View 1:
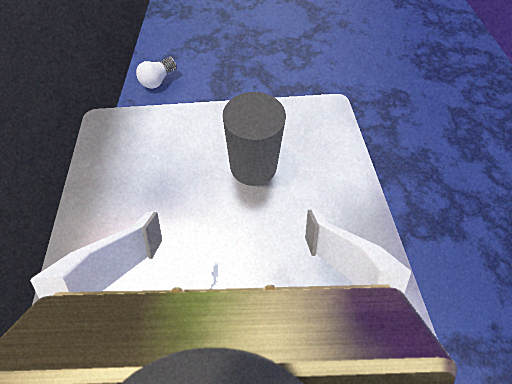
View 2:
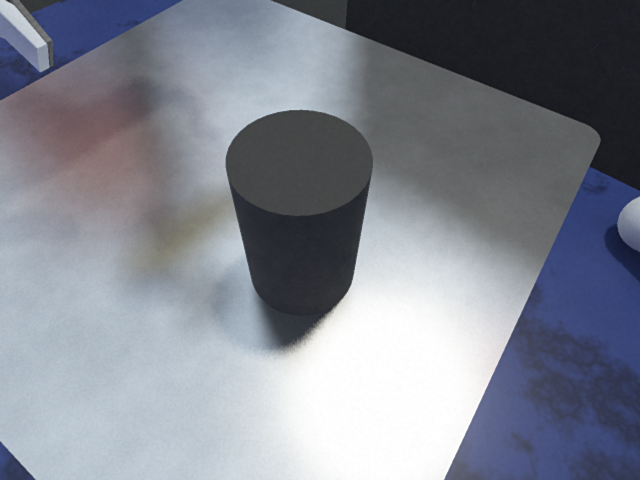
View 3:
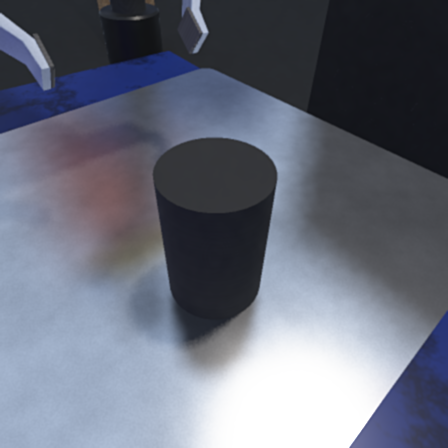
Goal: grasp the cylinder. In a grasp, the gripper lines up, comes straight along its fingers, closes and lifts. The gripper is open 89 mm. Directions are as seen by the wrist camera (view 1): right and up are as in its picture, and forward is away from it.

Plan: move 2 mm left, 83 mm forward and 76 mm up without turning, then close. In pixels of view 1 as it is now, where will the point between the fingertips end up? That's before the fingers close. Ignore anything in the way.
(239, 133)

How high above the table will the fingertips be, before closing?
50 mm

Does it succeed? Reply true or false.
true
